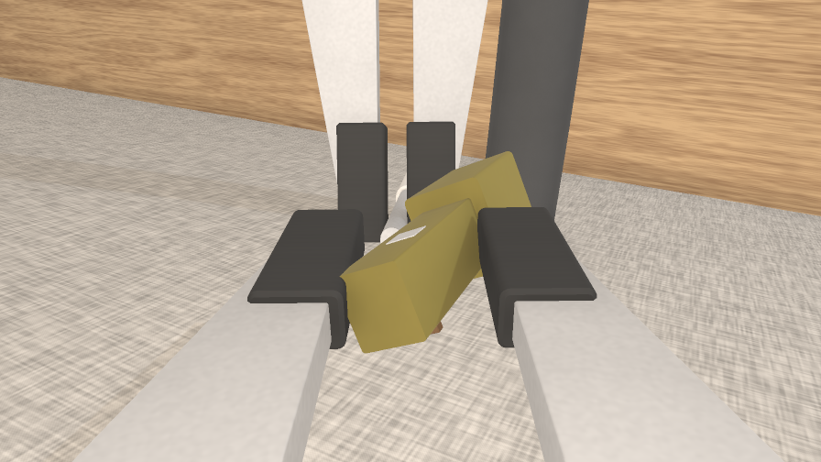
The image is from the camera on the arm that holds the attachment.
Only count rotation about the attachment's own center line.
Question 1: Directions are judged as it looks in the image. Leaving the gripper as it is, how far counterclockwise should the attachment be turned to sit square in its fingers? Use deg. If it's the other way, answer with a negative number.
-22

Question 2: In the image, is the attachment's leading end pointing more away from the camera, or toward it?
away

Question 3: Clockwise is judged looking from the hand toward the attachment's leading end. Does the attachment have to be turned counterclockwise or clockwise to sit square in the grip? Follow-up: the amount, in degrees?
clockwise, 22°

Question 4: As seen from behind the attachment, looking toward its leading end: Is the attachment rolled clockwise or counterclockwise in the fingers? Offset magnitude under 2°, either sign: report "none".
counterclockwise

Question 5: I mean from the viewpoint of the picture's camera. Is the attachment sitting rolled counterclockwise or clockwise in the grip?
counterclockwise
